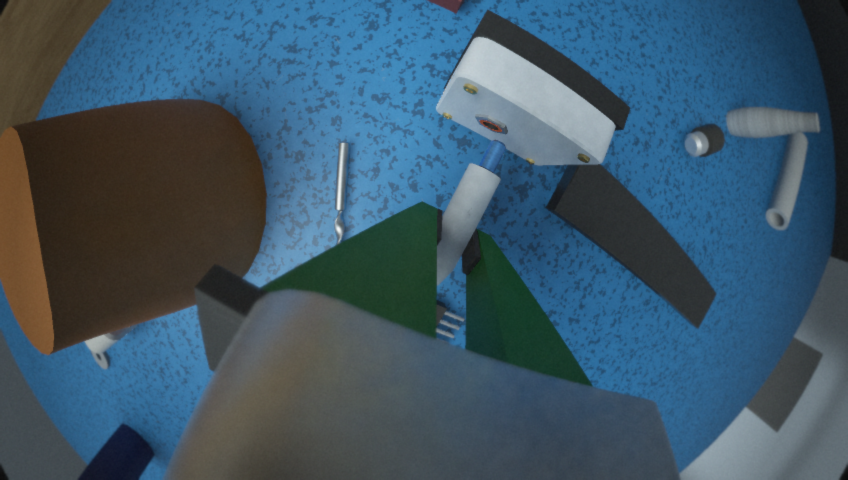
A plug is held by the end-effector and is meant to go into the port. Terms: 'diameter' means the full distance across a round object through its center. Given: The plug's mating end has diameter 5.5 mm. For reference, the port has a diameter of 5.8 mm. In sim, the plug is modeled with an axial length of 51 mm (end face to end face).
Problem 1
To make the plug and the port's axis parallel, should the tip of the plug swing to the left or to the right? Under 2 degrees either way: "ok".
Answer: ok
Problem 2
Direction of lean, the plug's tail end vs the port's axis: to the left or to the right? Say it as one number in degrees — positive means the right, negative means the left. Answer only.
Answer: -2
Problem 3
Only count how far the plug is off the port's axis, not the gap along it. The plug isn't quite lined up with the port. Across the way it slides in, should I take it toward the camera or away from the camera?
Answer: away
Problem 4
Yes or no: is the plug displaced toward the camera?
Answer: Yes
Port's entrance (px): (490, 126)
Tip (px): (499, 142)
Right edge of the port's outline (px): (498, 129)
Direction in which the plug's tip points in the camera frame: [0.45, -0.88, -0.16]
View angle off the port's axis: 74 degrees
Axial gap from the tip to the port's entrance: 4.6 mm
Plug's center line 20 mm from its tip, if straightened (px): (474, 196)
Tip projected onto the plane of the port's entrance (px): (505, 130)
